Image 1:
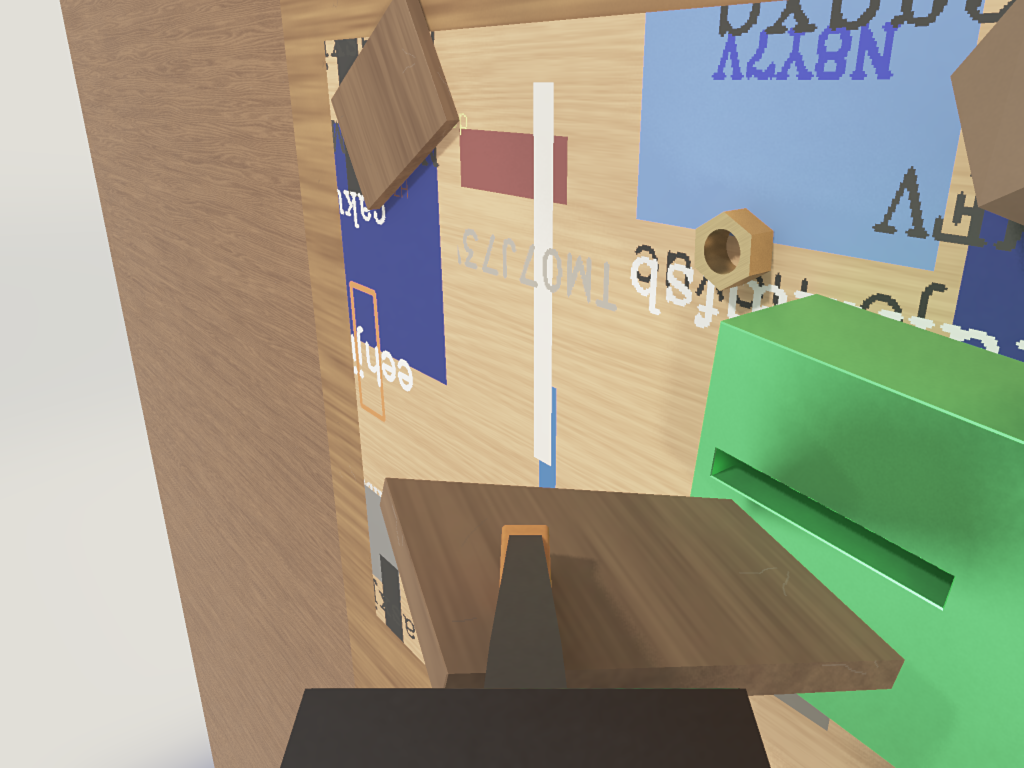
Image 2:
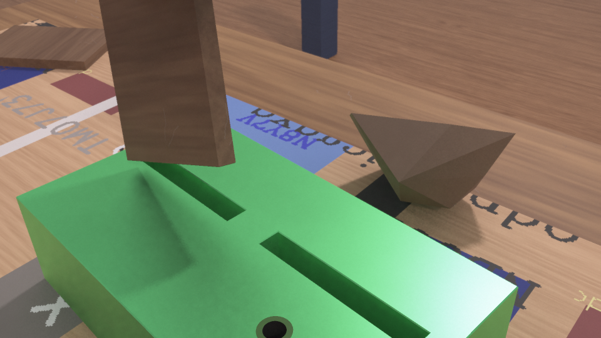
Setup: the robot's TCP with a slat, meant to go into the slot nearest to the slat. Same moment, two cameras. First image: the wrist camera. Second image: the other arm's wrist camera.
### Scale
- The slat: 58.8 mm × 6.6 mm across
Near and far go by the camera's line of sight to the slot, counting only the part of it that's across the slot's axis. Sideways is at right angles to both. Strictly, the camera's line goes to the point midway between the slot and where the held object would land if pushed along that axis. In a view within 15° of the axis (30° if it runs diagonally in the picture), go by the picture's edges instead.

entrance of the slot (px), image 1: (817, 520)
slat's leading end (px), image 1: (800, 580)
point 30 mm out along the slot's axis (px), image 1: (734, 567)
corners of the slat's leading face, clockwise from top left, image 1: (732, 499), (905, 659), (892, 688), (724, 522)
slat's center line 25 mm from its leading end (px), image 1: (703, 578)
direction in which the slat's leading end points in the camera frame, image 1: [0.92, 0.10, 0.37]
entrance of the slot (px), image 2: (185, 179)
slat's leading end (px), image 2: (176, 161)
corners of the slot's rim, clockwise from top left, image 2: (132, 153), (150, 146), (245, 209), (227, 220)
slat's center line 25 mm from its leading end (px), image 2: (164, 89)
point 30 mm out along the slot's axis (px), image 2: (174, 108)
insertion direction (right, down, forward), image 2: [0.02, 0.83, 0.56]
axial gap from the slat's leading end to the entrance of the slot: 14.1 mm
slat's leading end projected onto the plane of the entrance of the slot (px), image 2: (181, 194)
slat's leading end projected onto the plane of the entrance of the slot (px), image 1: (837, 557)

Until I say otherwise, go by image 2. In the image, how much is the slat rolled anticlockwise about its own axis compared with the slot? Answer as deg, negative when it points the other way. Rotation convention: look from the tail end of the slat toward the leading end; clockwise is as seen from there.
1

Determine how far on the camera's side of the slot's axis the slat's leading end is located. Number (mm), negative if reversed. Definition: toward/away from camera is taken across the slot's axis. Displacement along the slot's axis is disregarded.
8.9

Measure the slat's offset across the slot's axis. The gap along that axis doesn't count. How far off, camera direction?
8.9 mm too close to the camera.

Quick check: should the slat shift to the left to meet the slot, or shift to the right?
It should shift to the right.

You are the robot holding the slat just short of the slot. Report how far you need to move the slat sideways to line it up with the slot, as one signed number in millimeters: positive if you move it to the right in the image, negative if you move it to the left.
+2.0 mm

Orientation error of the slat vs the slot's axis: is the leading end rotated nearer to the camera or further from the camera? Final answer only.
nearer

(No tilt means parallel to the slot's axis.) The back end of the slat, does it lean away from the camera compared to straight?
Yes

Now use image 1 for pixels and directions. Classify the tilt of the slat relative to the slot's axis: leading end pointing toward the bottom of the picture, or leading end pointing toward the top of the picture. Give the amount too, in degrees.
24° down
